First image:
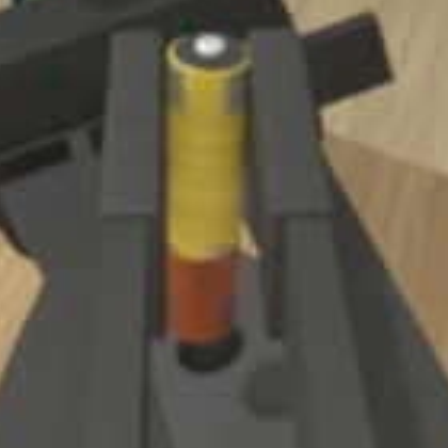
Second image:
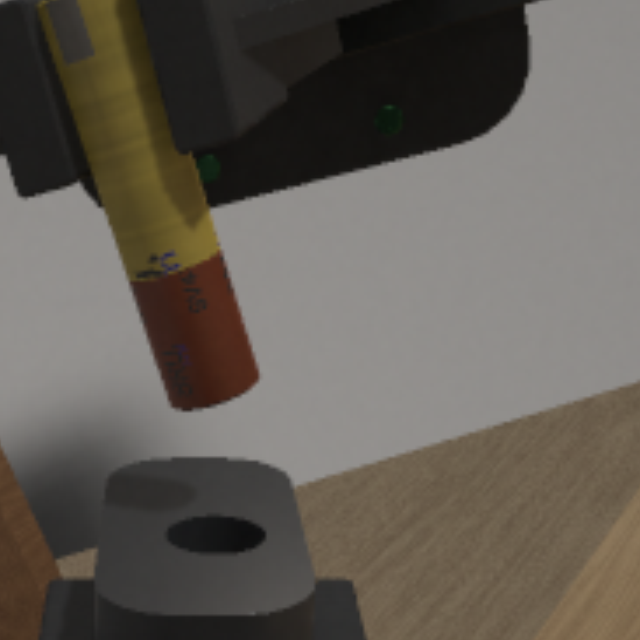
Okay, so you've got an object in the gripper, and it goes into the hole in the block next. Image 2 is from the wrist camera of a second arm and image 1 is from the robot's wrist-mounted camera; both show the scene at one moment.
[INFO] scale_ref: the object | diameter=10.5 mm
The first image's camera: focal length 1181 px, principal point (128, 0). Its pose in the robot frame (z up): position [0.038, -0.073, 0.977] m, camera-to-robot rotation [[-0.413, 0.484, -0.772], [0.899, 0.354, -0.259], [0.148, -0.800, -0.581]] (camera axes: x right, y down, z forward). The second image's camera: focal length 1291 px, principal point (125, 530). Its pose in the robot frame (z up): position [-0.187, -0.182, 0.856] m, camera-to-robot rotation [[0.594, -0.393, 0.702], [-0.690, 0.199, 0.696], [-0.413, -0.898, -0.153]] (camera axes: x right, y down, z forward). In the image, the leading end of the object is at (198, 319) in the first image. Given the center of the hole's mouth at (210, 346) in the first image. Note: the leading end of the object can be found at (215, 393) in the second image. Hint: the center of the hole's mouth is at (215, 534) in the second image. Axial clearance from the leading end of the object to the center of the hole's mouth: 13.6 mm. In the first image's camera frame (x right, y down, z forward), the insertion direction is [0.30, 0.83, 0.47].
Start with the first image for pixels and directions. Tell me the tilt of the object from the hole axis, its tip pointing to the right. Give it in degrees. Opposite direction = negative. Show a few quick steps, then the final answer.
Tip at (198, 319)
30 mm back along its center line: (206, 143)
If it were straight, that would be at (136, 158)
The difference has a component of 70.3 px to the right
At about 7.64 px/mm, that's 70.3 / 7.64 = 9.2 mm
Its back end leans asin(9.2 / 30) = 18° that way, so its tip points to the left
Answer: -18

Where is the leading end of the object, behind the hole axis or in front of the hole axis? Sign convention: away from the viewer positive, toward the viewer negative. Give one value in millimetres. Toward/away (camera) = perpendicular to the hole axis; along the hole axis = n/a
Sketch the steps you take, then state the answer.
The first image: tip at (198, 319), hole at (210, 346)
The second image: tip at (215, 393), hole at (215, 534)
Let g be the gap along the axis, d the offset away from the first image's camera, and s the offset to the right in the first image
s ≈ -0.3 mm
In the first image it looks 4.1 mm out along the axis: 0.71 g + 0.71 d = 4.1
In the second image it looks 15.6 mm out along the axis: 0.92 g - 0.38 d - 0.02 s = 15.6
Solving: g = 13.7 mm, d = -7.9 mm
Answer: -7.9
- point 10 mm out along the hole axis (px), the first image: (193, 300)
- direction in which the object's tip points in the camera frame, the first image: [-0.01, 0.89, 0.46]
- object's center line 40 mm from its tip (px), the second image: (97, 25)
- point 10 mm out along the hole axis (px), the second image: (216, 447)
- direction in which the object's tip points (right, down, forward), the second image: [0.32, 0.88, 0.34]
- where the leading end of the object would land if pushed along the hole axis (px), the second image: (214, 508)
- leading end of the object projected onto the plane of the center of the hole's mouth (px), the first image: (222, 383)

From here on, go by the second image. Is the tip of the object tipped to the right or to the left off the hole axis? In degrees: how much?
right, 18°

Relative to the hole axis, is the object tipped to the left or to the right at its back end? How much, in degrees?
left, 18°
